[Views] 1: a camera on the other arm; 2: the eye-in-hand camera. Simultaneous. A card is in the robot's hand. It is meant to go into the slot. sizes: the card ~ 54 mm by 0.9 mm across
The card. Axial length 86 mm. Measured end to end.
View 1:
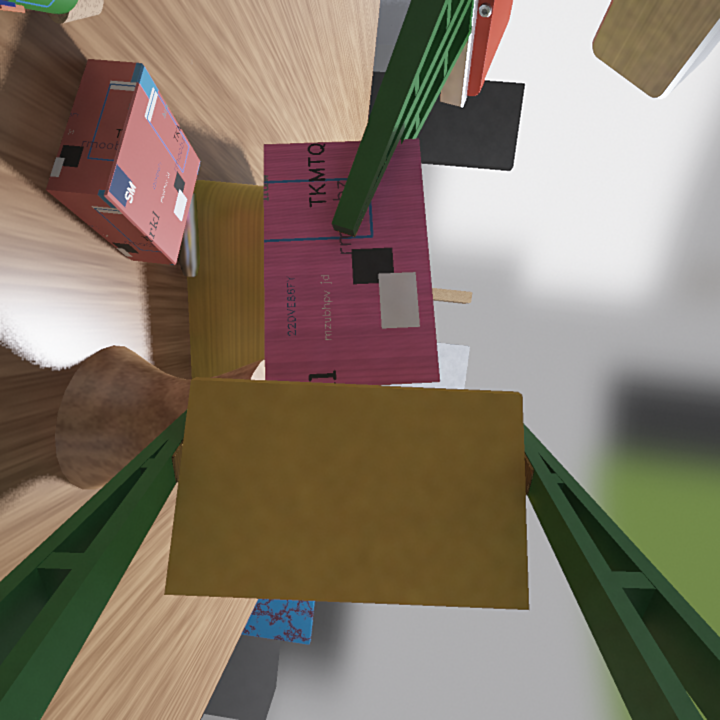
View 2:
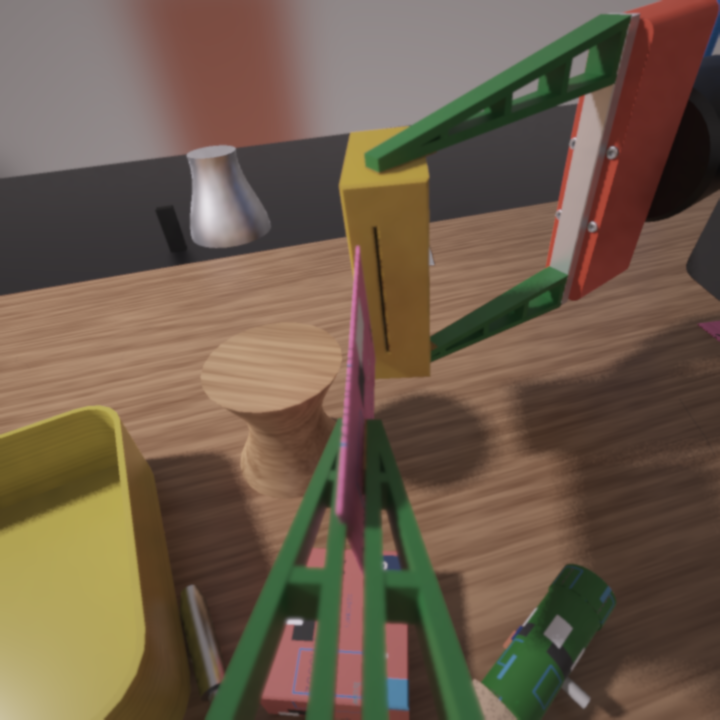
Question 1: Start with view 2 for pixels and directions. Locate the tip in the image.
(367,308)
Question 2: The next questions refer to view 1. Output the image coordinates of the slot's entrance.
(361,393)
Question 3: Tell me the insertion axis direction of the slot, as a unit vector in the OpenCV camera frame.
[-0.04, 0.98, -0.20]
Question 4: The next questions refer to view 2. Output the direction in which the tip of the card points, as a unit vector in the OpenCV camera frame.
[0.03, -0.76, 0.64]
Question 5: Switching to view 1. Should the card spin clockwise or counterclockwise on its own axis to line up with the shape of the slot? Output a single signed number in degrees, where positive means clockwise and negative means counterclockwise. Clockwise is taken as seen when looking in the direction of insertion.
0
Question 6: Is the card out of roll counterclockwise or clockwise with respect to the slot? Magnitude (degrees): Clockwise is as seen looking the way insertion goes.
0 degrees
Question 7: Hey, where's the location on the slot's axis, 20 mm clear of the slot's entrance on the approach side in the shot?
(364,327)
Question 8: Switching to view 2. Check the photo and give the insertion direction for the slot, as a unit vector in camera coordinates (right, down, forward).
[0.05, -0.70, 0.71]
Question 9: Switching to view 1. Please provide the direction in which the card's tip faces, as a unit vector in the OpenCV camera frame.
[0.05, 0.98, -0.20]
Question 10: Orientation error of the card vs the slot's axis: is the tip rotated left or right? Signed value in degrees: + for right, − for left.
5
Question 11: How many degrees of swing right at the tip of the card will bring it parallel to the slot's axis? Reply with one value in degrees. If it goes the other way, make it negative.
-5
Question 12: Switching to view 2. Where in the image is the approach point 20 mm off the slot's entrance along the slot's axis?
(381,333)
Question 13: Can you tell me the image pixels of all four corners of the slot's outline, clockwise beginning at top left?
(373,230), (377,230), (388,350), (385,350)
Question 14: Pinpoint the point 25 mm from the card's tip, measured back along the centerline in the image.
(364,361)
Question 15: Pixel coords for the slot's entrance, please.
(381,297)
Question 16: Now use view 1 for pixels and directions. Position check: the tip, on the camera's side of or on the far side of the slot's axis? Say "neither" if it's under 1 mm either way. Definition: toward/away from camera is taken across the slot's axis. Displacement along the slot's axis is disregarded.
far side
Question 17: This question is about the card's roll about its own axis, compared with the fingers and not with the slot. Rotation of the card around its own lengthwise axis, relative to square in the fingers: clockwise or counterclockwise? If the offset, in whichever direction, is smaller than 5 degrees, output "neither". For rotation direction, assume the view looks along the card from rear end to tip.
counterclockwise
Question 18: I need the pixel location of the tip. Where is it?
(353,386)
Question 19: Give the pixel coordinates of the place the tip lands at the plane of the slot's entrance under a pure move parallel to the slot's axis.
(352,395)
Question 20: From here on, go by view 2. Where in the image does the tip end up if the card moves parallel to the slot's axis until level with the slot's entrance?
(367,304)
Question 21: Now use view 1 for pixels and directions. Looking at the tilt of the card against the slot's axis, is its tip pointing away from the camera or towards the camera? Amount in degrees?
0 degrees
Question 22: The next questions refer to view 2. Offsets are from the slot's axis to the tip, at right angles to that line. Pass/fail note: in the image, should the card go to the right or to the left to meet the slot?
To the right
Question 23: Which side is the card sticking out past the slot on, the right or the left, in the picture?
left
